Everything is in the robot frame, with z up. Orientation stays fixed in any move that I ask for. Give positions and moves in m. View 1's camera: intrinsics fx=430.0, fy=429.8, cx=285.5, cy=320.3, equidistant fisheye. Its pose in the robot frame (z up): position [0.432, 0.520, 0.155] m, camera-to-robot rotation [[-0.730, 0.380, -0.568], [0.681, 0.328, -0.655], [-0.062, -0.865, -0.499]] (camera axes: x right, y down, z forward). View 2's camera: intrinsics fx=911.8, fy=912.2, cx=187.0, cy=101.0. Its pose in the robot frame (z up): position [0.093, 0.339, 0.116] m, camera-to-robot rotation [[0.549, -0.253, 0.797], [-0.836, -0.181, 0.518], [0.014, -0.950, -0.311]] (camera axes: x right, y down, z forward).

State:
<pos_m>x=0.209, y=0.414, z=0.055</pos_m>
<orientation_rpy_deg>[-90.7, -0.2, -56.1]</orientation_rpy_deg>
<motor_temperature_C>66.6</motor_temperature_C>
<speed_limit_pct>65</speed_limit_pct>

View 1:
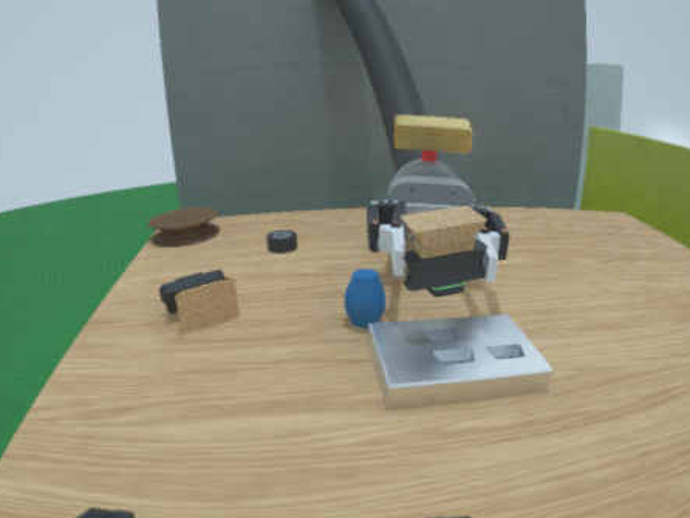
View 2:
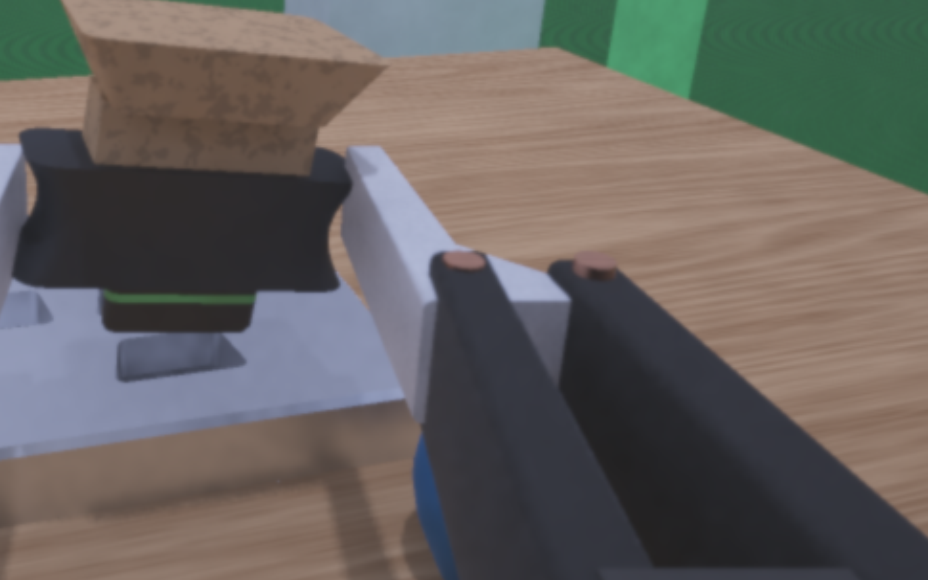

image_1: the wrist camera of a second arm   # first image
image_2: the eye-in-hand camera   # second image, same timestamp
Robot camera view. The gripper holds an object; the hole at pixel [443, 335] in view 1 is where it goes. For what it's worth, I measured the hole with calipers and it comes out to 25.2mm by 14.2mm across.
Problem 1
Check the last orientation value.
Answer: [-90.7, -0.2, -56.1]
